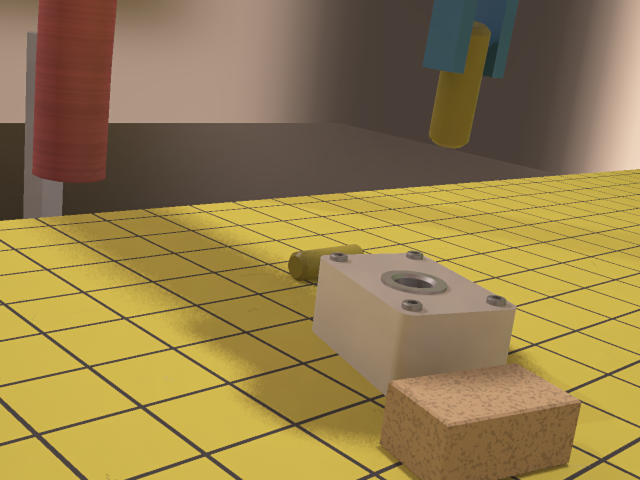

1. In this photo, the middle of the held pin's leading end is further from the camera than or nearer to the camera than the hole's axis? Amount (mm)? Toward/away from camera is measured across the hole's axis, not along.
Nearer, 0.5 mm

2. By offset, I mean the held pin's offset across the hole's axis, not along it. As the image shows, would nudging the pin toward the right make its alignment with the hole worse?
Yes

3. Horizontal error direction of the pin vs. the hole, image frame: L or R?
R

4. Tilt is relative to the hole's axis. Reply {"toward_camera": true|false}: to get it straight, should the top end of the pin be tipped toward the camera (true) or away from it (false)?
{"toward_camera": false}

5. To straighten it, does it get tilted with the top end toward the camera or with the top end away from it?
Top away

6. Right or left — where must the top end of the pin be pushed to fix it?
It must be pushed to the left.
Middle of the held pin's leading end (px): (447, 142)
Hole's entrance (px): (414, 280)
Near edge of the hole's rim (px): (413, 286)
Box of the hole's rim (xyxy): [394, 274, 433, 286]
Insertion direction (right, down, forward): [-0.11, 0.96, 0.25]
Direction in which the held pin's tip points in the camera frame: [-0.11, 0.87, 0.48]
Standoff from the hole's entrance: 43.9 mm
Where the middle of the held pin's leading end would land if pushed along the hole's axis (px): (426, 282)
